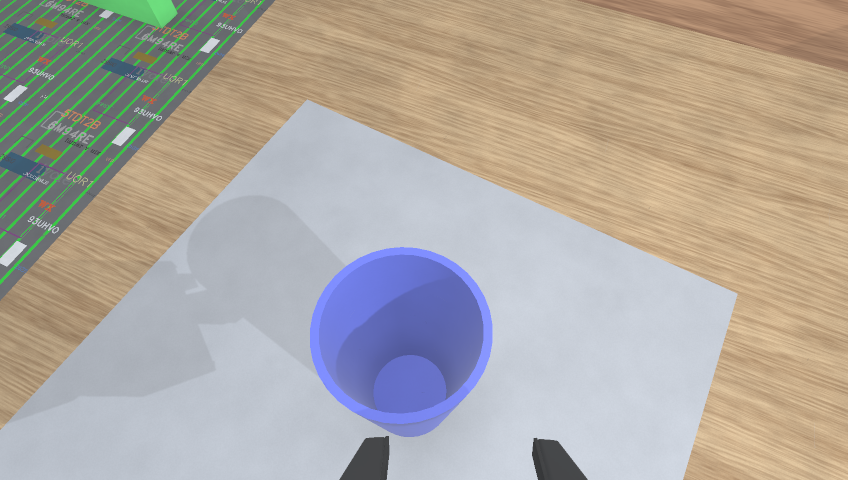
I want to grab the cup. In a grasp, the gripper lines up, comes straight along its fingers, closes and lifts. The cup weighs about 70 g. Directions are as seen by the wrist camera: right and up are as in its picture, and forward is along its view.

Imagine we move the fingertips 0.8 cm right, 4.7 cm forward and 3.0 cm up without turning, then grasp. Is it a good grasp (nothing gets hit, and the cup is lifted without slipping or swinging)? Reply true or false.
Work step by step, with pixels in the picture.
Open fingertips: (417, 320) and (526, 321)
Their height above the table: 11.0 cm
Way in: clear.
The fingers overlap it by 1.0 cm from their tips.
Width at the pads: 0.4 cm
Once gripped, the pads press on it about 5° from head-on.
Weight: about 70 g
Center of mass: (406, 367)
The pads can hold that.
Answer: true
